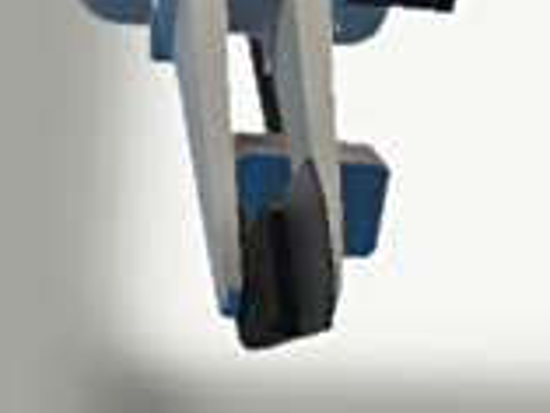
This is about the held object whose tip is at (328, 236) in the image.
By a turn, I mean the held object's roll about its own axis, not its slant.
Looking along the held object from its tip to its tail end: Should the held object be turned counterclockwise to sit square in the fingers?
No
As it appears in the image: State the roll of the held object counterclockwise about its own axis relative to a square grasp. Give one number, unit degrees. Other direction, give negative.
+10
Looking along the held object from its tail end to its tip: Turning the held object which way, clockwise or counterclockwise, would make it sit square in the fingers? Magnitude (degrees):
10° counterclockwise
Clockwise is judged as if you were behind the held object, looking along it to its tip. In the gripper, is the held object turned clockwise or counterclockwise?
Clockwise
